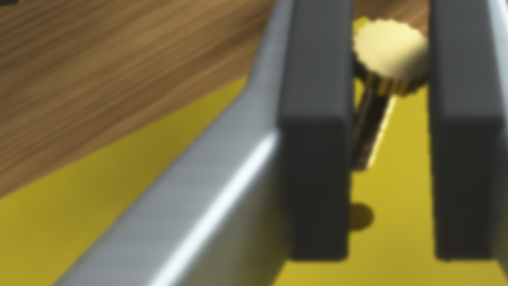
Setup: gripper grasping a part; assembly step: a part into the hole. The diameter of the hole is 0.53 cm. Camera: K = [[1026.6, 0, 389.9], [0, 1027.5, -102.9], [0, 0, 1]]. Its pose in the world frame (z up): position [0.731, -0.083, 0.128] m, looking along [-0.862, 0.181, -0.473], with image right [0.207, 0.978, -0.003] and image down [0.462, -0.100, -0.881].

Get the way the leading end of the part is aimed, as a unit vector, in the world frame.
[-0.16, -0.22, -0.96]

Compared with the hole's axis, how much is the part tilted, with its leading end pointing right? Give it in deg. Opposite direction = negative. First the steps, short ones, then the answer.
Leading end at (355, 160)
10 mm back along its center line: (374, 105)
If it were straight, that would be at (353, 97)
The difference has a component of 20.5 px right
At about 8.39 px/mm, that's 20.5 / 8.39 = 2.4 mm
Its tail end leans asin(2.4 / 10) = 14° that way, so its leading end points left
Answer: -14

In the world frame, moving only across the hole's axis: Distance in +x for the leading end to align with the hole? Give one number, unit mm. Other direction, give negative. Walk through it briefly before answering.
Move right ≈ -0.2 mm, along [0.16, 0.99, 0.00]
Move away from the camera ≈ 2.1 mm, along [-0.99, 0.16, 0.00]
x: -0.2 × 0.16 + 2.1 × -0.99 = -2.1 mm
Answer: -2.1

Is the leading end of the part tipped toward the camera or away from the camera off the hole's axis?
away

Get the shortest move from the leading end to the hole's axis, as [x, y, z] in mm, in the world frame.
[-2.2, 0.1, 0.0]

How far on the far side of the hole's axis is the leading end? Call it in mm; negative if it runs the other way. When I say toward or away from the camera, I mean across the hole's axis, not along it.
-2.1

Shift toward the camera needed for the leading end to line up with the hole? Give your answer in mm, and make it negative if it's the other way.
-2.1
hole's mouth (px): (354, 216)
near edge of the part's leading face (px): (355, 173)
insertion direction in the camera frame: [0.00, 0.88, 0.47]
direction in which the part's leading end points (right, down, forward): [-0.25, 0.79, 0.56]
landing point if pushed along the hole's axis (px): (356, 229)
